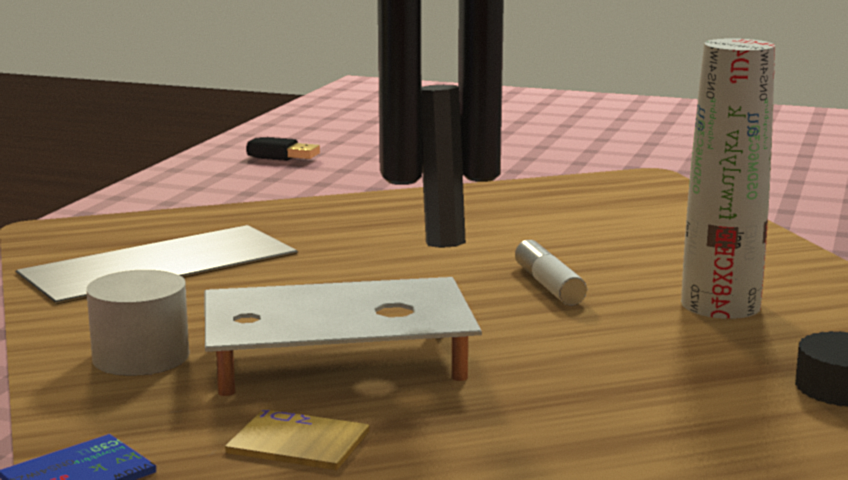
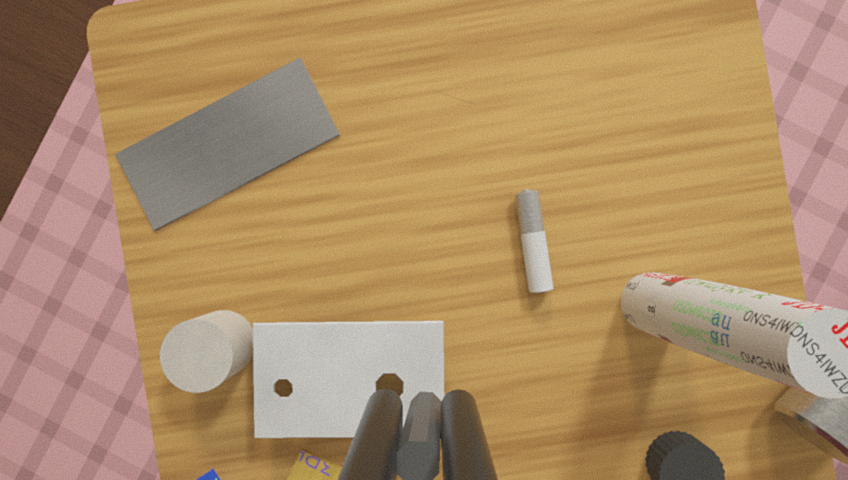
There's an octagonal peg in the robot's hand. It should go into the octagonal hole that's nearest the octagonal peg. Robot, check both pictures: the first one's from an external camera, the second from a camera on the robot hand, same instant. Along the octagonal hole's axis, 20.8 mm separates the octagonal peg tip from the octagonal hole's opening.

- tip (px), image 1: (445, 242)
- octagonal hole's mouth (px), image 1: (394, 309)
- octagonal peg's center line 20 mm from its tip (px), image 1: (442, 177)
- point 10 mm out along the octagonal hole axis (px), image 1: (394, 278)
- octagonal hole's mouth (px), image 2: (389, 387)
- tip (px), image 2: (426, 407)
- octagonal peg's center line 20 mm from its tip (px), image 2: (423, 426)
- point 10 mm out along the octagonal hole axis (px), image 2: (386, 396)
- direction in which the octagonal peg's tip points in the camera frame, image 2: [0.05, 0.07, 1.00]
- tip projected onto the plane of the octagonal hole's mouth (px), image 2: (426, 388)
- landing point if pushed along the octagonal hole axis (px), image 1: (445, 307)

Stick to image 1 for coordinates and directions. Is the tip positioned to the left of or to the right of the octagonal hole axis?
right

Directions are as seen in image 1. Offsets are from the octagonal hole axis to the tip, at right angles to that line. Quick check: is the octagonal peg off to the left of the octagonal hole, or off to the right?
It's off to the right.

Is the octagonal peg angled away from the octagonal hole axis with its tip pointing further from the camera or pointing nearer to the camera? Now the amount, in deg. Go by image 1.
4 degrees nearer

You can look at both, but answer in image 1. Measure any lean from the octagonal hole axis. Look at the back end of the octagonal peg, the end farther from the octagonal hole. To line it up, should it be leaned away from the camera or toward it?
Toward it

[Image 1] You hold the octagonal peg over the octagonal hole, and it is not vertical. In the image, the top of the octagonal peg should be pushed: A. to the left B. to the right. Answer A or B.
B

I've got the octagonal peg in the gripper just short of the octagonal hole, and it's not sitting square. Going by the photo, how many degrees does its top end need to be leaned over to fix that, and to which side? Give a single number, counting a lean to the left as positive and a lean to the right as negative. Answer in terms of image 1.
-3°

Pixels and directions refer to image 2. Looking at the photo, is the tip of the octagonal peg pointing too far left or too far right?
It's pointing too far right.

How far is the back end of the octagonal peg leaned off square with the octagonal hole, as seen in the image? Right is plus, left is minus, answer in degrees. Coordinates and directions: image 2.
-3°

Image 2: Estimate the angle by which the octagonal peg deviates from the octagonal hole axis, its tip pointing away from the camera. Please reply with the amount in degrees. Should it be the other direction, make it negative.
+4

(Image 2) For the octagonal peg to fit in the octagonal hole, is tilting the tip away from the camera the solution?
No
